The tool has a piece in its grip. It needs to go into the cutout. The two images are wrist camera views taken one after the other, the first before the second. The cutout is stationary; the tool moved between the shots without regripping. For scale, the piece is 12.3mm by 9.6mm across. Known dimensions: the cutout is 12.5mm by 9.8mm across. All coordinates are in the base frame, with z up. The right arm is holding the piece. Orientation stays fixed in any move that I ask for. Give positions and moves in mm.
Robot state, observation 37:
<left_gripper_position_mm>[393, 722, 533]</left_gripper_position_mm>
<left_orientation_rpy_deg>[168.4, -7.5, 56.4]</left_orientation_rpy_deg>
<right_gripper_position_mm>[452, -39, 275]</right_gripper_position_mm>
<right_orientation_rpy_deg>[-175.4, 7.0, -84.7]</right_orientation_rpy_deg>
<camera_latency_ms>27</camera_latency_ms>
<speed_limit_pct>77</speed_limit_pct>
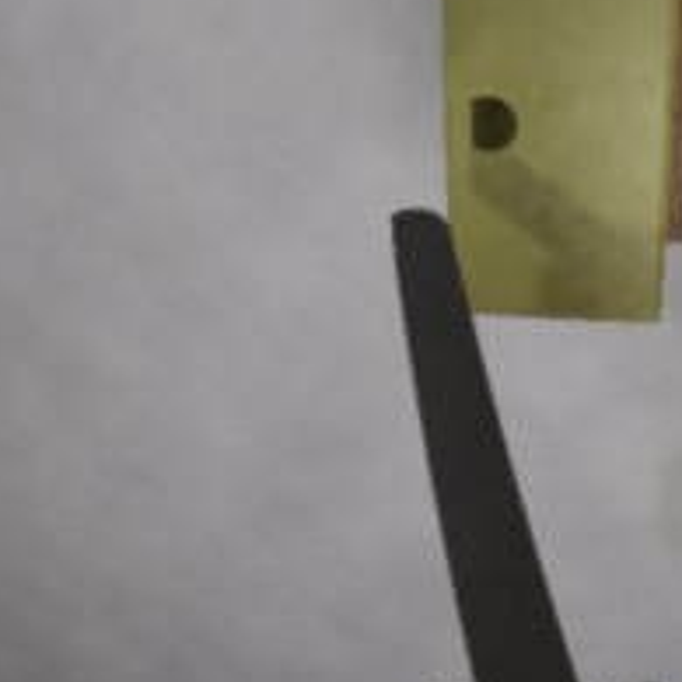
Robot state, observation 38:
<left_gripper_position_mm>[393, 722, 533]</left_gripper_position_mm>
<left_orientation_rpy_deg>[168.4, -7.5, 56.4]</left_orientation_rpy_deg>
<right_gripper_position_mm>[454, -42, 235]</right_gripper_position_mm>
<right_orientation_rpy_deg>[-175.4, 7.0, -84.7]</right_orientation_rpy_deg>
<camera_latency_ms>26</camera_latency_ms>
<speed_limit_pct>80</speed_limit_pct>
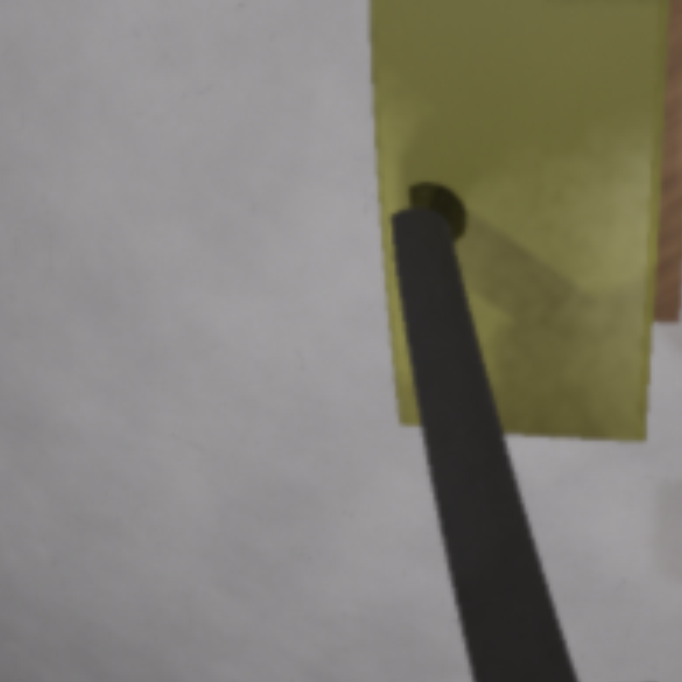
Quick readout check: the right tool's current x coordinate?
454
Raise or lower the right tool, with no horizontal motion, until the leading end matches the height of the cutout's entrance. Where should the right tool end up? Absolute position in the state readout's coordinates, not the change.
[454, -42, 226]
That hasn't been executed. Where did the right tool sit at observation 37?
[452, -39, 275]
